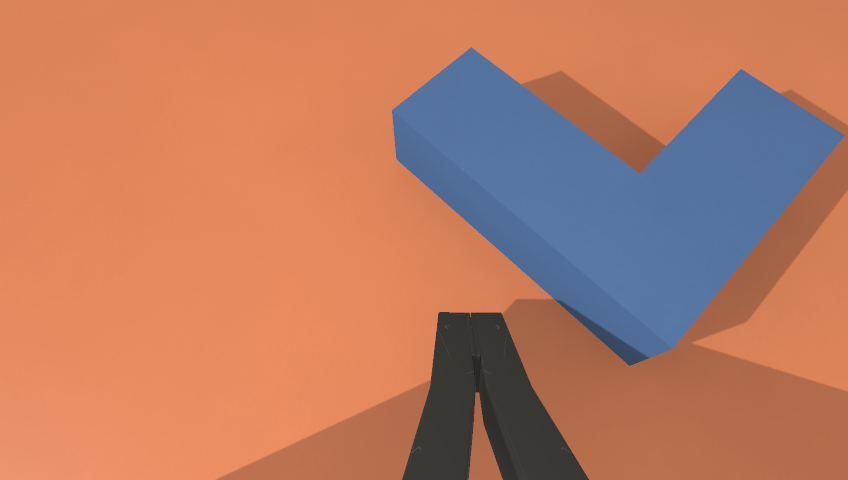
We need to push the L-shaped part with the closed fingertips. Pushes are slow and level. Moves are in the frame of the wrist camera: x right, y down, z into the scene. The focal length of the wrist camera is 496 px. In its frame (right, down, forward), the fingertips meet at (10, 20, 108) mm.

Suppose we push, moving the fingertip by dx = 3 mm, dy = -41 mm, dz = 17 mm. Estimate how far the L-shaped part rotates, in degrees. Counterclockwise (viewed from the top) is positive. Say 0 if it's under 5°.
-22
